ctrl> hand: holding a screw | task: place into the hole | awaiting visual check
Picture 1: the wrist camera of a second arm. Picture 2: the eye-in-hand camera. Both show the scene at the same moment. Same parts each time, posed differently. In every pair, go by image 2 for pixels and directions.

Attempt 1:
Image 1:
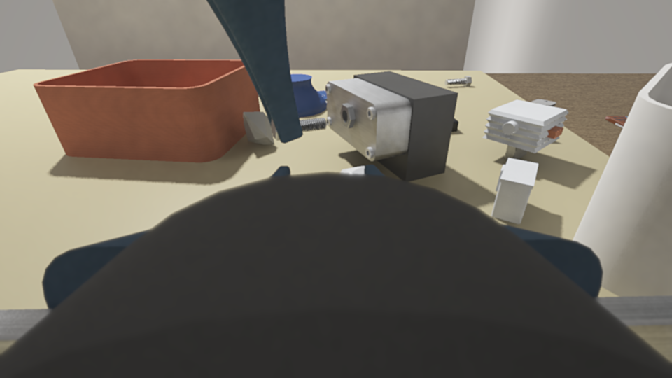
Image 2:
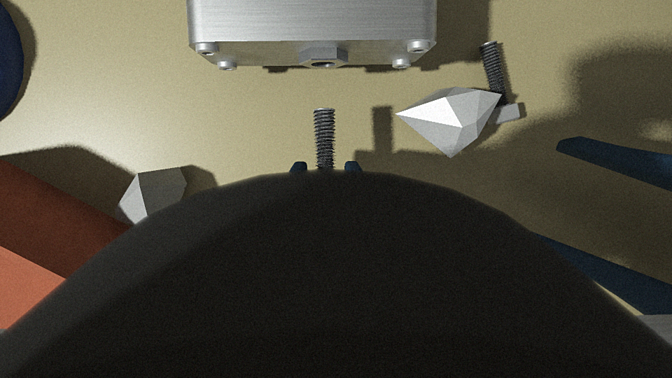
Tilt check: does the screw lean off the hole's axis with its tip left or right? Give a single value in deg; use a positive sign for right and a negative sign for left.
0
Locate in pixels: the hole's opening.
(323, 64)
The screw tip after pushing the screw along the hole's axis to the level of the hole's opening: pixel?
(323, 66)

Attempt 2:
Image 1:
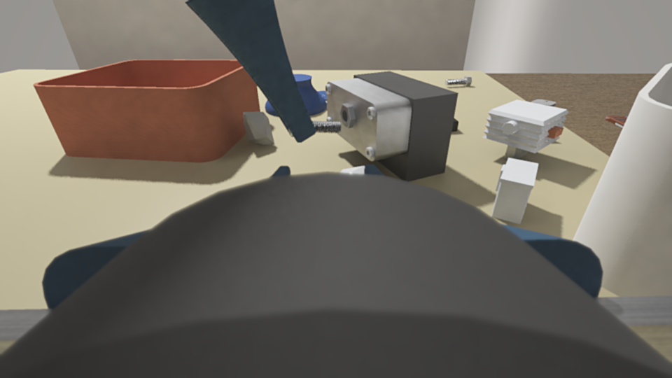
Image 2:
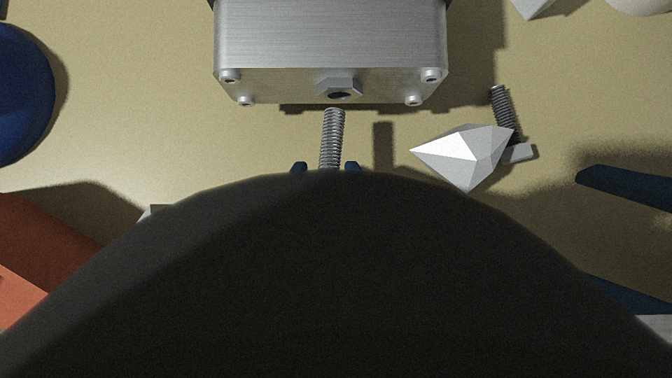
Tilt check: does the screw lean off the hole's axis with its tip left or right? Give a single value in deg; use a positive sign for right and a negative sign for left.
6
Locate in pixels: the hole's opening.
(339, 95)
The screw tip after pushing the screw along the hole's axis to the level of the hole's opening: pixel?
(334, 102)

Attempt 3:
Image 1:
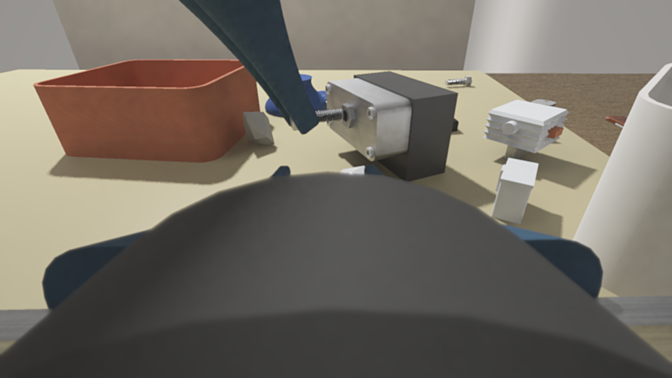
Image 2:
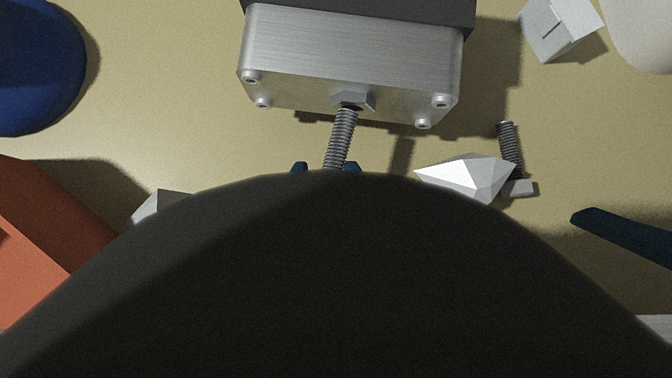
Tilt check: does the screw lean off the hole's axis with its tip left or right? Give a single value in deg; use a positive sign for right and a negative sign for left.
8
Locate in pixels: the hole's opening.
(352, 109)
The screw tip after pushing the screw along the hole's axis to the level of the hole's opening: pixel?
(348, 107)

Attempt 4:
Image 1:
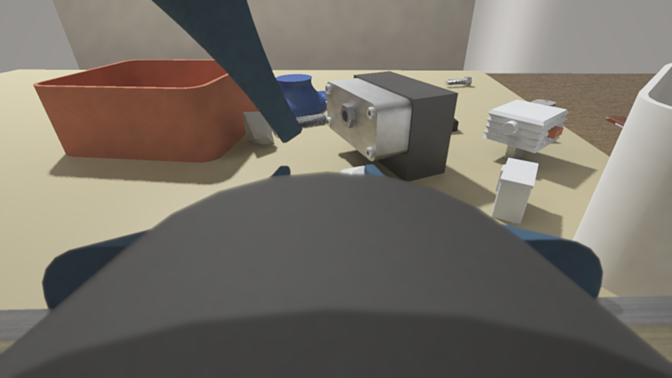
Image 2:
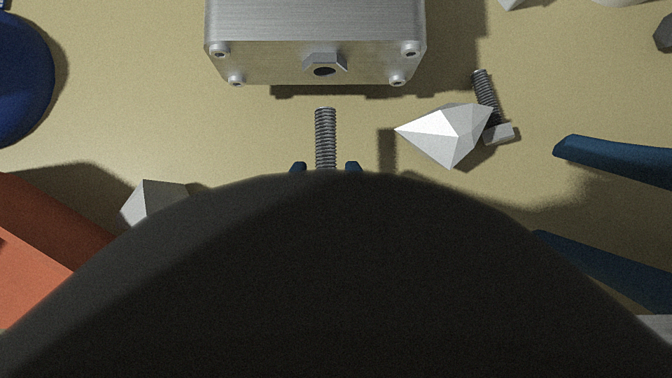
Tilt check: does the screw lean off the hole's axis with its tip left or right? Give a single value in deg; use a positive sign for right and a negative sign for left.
0
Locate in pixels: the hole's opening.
(324, 72)
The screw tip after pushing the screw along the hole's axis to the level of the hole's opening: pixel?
(324, 72)

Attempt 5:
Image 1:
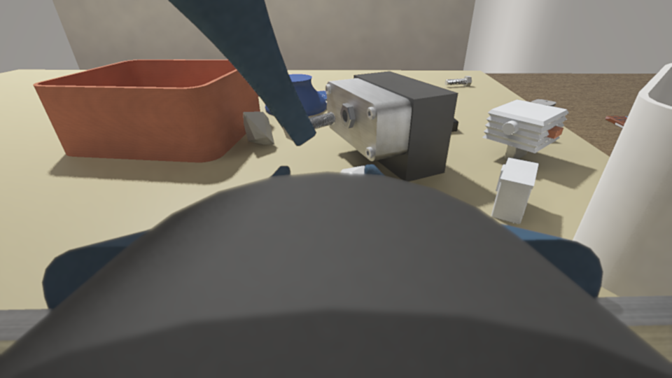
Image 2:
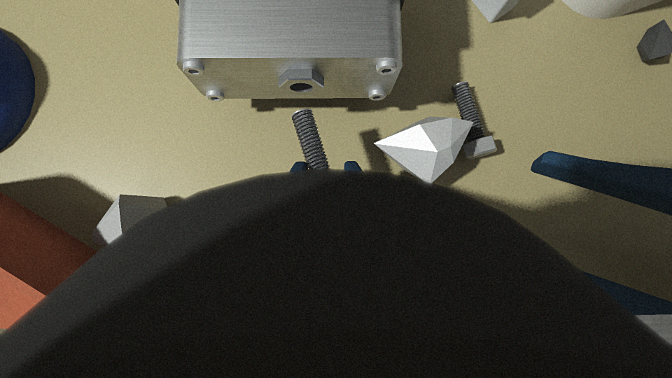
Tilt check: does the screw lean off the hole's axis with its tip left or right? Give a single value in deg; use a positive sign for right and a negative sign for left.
-17
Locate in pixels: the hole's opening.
(301, 87)
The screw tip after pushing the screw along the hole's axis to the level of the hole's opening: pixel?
(301, 87)

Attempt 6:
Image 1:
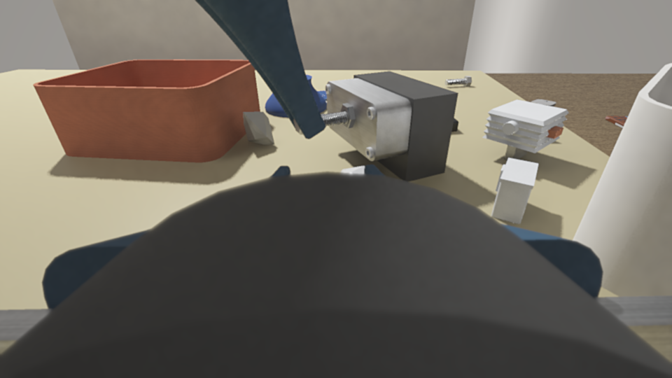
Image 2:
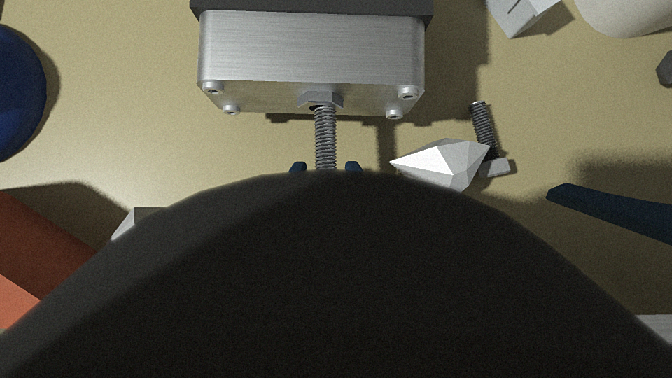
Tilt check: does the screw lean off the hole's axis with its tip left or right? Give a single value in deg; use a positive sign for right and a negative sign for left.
-2
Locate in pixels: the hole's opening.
(320, 108)
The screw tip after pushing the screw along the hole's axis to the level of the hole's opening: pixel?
(325, 108)
